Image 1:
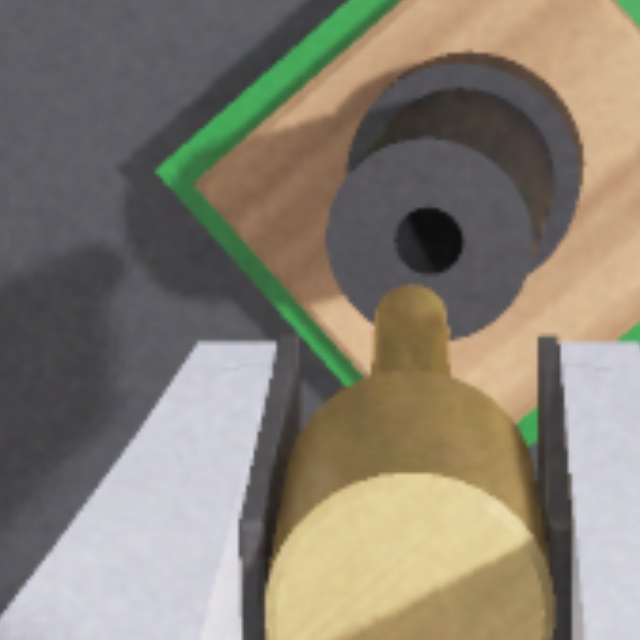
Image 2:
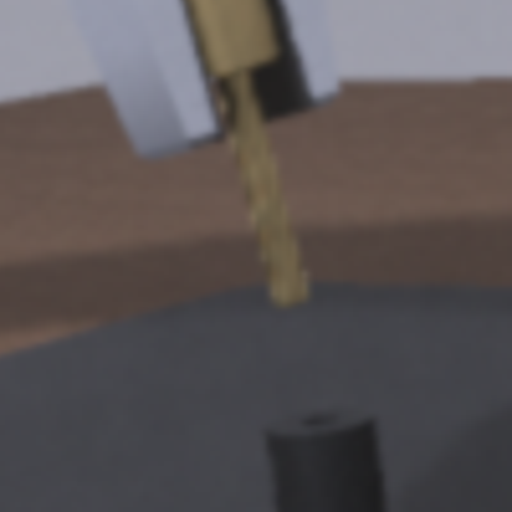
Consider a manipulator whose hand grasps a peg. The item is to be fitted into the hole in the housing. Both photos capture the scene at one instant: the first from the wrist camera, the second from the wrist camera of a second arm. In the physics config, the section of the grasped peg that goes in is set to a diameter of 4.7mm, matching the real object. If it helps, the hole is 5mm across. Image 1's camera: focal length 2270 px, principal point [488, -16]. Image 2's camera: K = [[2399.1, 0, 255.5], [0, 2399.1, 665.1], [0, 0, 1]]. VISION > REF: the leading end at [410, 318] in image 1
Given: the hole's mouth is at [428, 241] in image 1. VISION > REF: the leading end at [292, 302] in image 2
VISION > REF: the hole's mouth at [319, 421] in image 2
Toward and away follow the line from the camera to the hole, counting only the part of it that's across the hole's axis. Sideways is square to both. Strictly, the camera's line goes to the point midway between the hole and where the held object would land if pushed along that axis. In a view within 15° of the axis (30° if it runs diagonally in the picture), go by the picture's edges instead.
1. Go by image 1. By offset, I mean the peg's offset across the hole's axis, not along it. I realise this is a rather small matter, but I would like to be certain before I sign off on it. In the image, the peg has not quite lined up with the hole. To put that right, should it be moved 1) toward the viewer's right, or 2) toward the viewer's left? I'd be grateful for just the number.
2

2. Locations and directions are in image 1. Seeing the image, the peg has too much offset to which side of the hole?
The right
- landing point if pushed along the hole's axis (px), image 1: [441, 257]
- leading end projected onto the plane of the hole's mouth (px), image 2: [309, 421]
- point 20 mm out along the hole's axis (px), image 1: [388, 316]
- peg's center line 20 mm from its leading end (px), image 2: [253, 154]

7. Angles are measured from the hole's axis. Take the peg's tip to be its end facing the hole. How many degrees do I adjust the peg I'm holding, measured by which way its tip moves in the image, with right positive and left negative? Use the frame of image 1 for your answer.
7°

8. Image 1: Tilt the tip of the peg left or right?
Right

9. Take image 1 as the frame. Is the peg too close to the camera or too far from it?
Too far

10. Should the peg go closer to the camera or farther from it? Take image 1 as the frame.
Closer
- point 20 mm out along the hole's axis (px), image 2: [299, 272]
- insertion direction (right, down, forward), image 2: [0.14, 0.94, 0.30]
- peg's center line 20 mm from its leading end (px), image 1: [410, 418]

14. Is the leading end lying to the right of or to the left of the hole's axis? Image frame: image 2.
left

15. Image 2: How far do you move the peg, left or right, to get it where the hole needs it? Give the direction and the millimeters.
1.4 mm right

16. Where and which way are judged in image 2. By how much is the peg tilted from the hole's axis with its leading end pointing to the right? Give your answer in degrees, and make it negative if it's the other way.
7
